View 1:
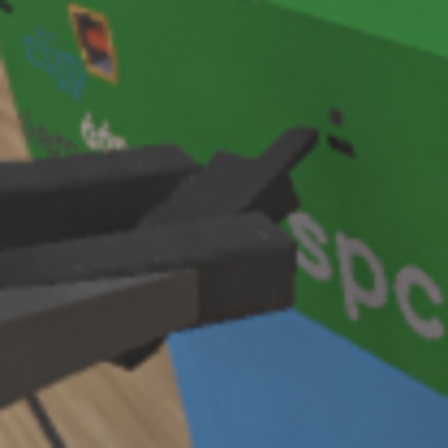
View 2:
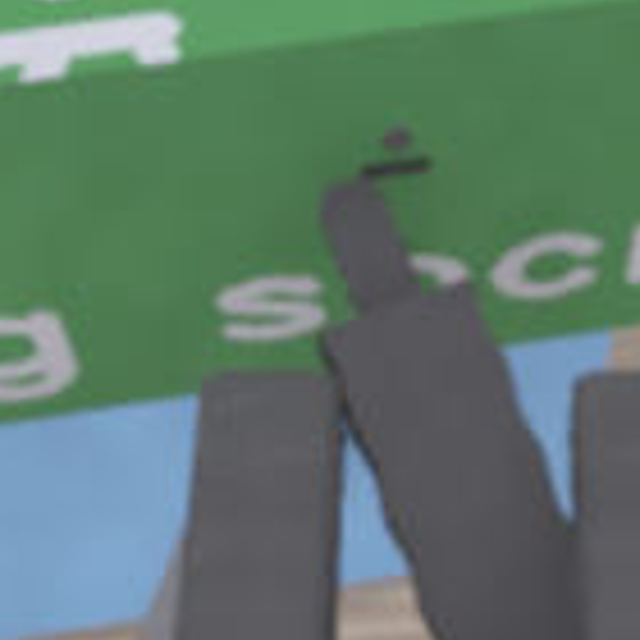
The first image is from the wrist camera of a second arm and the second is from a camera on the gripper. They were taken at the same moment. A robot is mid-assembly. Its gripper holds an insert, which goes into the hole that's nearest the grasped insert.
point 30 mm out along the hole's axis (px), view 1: [104, 251]

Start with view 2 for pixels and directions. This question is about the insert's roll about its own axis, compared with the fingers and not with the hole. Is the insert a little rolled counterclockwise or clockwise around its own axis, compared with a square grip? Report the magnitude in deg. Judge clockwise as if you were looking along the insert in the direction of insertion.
Can't tell exactly from this view: somewhere between 24° clockwise and 5° counterclockwise. A closer look or another angle would help.

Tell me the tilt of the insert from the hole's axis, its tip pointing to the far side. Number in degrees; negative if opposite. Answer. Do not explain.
-14

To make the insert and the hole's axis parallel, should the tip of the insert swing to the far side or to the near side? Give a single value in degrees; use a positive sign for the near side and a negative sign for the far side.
-14
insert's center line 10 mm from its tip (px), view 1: [254, 182]

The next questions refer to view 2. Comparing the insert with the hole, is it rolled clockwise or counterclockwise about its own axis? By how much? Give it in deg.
Can't tell exactly from this view: somewhere between 3° clockwise and 25° counterclockwise. A closer look or another angle would help.
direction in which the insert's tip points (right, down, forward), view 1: [0.52, -0.64, 0.57]
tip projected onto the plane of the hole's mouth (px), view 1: [318, 126]

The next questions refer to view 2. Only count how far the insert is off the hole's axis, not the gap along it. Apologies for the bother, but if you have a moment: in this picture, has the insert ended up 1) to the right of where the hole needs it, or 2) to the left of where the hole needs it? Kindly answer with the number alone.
2

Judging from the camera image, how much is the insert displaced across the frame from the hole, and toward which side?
3.6 mm toward the left
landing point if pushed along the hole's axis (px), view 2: [338, 164]

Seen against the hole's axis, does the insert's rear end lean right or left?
right

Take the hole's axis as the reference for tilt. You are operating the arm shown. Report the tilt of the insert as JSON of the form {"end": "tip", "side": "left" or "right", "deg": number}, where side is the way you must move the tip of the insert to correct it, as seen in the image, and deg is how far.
{"end": "tip", "side": "right", "deg": 11}
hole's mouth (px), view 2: [396, 168]
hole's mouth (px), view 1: [341, 146]
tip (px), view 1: [309, 130]
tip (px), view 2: [342, 183]

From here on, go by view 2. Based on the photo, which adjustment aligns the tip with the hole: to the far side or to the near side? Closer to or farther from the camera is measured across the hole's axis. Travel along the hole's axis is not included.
far side

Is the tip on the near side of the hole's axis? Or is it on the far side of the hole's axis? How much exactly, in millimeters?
near side, 1.7 mm
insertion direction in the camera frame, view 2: [-0.18, -0.88, 0.45]

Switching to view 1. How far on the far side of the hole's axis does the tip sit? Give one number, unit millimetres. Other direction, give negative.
2.5

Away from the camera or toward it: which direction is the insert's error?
Away from the camera.
